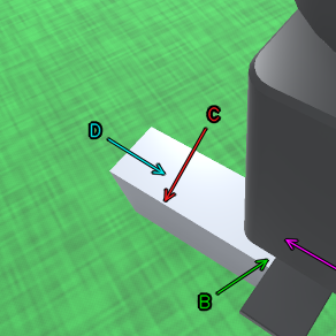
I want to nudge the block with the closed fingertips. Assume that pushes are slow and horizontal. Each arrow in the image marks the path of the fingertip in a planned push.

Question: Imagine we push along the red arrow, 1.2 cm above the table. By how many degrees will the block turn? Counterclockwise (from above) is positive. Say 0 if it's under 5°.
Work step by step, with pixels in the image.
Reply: The push goes from (205, 128) to (165, 200).
In the image, it goes mostly down.
The center of mass is at (208, 211). Projected to the push's height, it's at (210, 220).
The push's line passes left of the center of mass.
Pushing down, left of the center of mass, turns it counterclockwise.
Answer: 31
